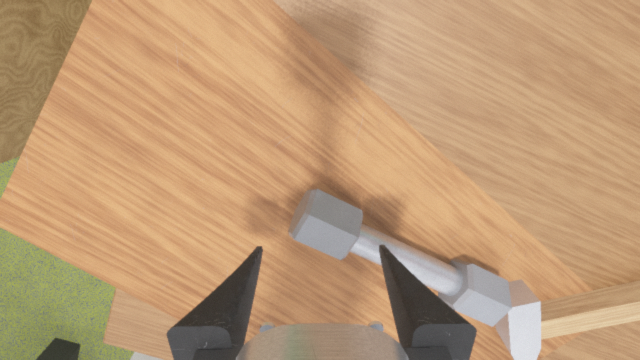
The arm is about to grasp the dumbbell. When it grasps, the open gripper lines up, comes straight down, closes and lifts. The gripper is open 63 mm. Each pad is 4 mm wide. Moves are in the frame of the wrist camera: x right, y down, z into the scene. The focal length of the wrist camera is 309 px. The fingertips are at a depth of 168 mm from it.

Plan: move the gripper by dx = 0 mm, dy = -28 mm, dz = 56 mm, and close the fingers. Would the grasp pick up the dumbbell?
No.

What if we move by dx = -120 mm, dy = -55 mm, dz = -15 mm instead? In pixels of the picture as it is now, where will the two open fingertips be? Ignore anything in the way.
(14, 144) and (142, 143)

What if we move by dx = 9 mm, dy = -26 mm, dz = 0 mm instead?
(278, 201) and (394, 200)

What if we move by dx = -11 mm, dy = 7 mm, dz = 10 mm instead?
(247, 257) and (357, 256)

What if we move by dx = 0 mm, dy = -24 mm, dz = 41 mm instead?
(273, 199) and (367, 198)
